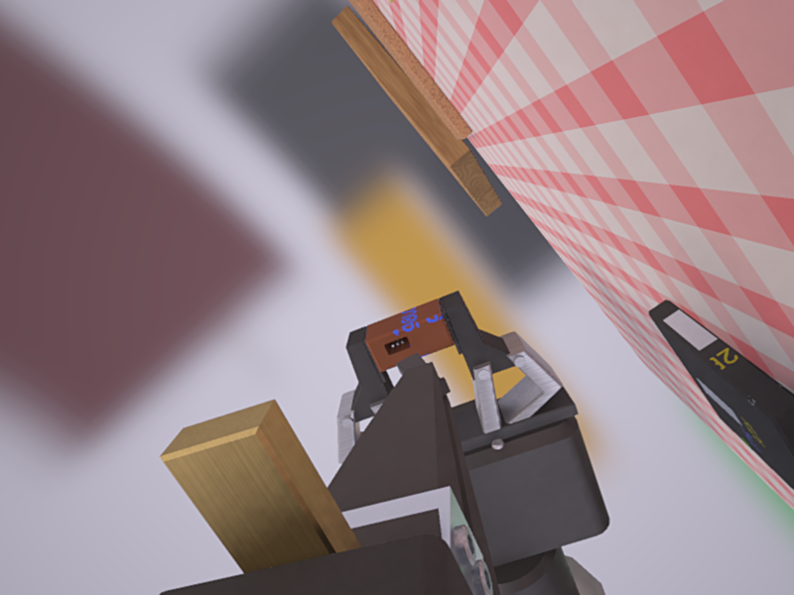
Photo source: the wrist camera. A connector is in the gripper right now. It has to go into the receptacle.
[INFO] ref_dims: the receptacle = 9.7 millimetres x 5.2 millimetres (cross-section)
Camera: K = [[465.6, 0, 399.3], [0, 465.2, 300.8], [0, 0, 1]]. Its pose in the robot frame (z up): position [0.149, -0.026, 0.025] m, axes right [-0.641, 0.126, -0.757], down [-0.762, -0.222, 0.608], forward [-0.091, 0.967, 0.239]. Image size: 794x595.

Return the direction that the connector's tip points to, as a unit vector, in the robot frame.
[0.27, 0.92, 0.29]
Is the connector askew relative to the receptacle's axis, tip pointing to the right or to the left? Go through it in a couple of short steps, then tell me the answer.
Tip at (408, 362)
10 mm back along its center line: (416, 372)
If it were straight, that would be at (409, 376)
The difference has a component of 7.7 px to the right
At about 2.85 px/mm, that's 7.7 / 2.85 = 2.7 mm
Its tail end leans asin(2.7 / 10) = 16° that way, so its tip points to the left
=> left
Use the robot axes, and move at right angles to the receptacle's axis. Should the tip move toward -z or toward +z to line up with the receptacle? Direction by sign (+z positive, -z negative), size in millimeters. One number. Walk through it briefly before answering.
Move to the right ≈ -3.9 mm, along [-0.61, 0.13, -0.78]
Move further from the camera ≈ -2.3 mm, along [-0.76, 0.14, 0.63]
z: -3.9 × -0.78 + -2.3 × 0.63 = 1.6 mm
=> 1.6
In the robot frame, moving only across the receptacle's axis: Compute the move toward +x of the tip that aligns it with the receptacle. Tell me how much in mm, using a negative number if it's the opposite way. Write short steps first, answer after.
Move to the right ≈ -3.9 mm, along [-0.61, 0.13, -0.78]
Move further from the camera ≈ -2.3 mm, along [-0.76, 0.14, 0.63]
x: -3.9 × -0.61 + -2.3 × -0.76 = 4.1 mm
=> 4.1
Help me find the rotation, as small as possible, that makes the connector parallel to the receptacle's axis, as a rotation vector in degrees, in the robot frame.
[-16, 3, 5]
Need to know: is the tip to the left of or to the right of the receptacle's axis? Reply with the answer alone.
right
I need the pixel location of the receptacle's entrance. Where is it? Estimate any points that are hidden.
(397, 345)
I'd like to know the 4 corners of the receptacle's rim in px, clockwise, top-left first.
(383, 344), (406, 336), (411, 347), (388, 355)
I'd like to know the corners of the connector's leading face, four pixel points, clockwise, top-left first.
(395, 363), (416, 351), (421, 361), (400, 373)
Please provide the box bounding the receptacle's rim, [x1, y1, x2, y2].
[383, 336, 411, 355]
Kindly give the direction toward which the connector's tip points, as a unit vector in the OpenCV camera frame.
[-0.28, -0.23, 0.93]
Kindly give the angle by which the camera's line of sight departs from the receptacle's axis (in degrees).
26
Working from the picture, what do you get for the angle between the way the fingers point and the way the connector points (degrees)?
23
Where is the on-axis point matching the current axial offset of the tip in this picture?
(397, 357)
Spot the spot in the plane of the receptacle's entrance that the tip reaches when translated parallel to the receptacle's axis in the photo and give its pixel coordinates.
(407, 351)
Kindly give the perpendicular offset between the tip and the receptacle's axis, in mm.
4.5
